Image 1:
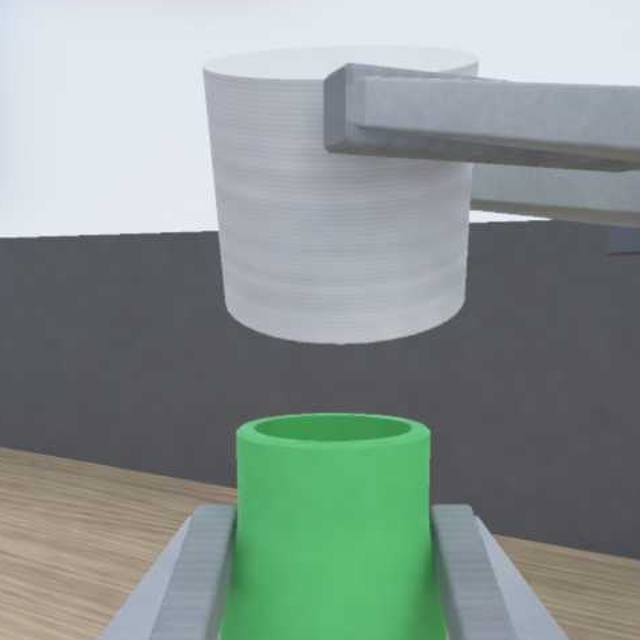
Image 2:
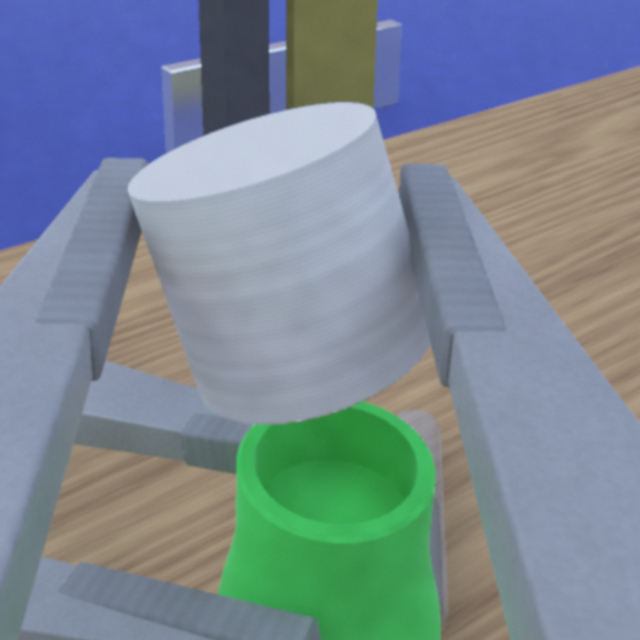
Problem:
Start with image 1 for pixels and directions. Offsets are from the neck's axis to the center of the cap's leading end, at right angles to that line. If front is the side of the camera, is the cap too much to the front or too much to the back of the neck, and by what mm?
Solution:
Too much to the front, 3.0 mm.
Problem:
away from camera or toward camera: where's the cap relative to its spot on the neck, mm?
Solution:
toward camera, 3.0 mm
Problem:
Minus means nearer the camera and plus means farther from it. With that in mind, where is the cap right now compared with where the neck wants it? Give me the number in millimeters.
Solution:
-3.0 mm
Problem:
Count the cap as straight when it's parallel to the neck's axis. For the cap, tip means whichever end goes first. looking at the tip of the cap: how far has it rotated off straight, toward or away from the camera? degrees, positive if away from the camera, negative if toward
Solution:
+20°
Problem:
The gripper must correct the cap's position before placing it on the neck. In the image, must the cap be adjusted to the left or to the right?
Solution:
To the left
